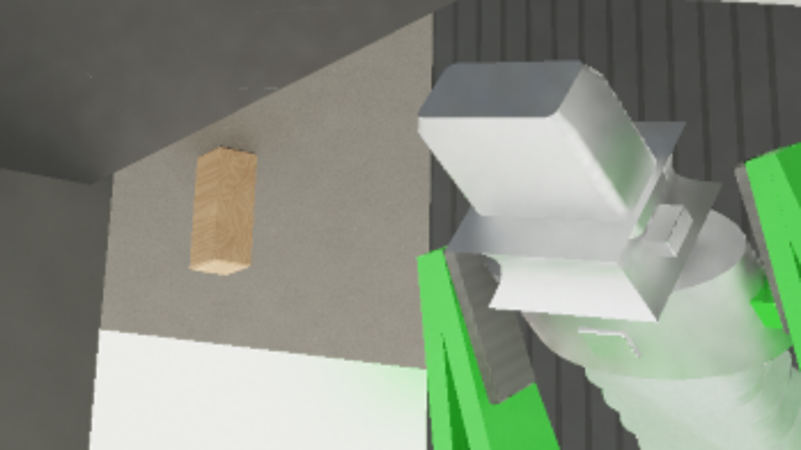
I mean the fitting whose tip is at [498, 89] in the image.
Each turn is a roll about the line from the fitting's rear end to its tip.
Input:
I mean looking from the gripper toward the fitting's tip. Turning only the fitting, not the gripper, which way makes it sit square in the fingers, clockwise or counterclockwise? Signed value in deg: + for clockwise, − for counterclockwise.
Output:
18

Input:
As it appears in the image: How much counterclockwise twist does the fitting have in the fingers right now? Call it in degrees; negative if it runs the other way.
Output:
-18
